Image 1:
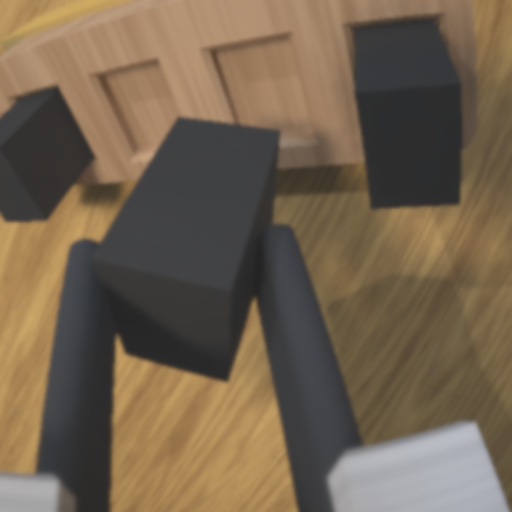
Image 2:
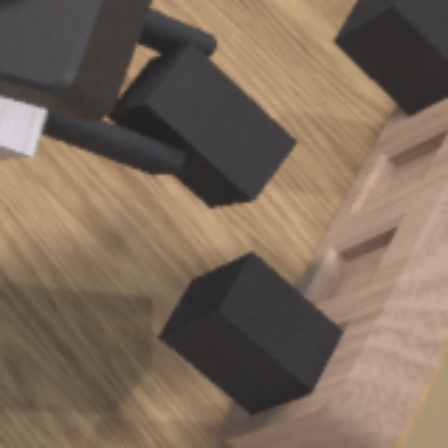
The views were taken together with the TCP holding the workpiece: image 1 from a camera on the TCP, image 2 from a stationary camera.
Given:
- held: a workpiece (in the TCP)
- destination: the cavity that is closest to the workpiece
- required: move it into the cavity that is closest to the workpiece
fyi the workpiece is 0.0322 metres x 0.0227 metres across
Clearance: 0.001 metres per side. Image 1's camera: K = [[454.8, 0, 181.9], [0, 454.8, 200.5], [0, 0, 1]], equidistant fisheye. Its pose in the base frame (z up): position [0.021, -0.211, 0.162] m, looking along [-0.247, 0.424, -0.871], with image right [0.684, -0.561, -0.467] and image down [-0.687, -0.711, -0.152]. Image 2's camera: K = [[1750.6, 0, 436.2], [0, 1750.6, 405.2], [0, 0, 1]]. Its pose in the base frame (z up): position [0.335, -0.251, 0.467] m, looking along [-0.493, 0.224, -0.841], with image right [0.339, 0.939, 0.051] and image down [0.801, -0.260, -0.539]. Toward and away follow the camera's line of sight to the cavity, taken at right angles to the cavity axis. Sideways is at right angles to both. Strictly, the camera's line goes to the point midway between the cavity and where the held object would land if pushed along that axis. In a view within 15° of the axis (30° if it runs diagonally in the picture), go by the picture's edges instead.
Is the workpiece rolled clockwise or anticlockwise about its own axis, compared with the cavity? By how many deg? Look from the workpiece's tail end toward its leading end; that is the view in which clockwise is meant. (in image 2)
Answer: clockwise, 17 degrees

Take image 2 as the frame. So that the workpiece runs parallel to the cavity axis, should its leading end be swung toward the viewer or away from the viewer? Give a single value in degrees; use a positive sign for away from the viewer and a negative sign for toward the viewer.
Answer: 0

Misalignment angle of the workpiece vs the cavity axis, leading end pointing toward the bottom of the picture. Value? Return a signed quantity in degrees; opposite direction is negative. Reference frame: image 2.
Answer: 0
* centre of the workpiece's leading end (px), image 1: (228, 180)
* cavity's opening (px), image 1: (261, 96)
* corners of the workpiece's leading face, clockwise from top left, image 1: (178, 116), (280, 129), (271, 235), (187, 219)
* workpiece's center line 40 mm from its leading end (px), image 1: (171, 320)
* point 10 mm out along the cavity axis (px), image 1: (255, 113)
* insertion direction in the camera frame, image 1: [0.32, -0.66, 0.68]
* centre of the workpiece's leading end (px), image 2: (253, 176)
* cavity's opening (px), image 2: (349, 263)
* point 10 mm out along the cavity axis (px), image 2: (326, 242)
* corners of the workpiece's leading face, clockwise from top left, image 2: (252, 152), (298, 141), (254, 201), (210, 208)
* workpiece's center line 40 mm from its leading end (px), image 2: (152, 84)
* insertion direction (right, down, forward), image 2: [0.68, 0.60, 0.42]
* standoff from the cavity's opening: 40.9 mm
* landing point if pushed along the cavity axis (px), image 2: (349, 263)
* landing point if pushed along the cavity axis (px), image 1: (261, 96)
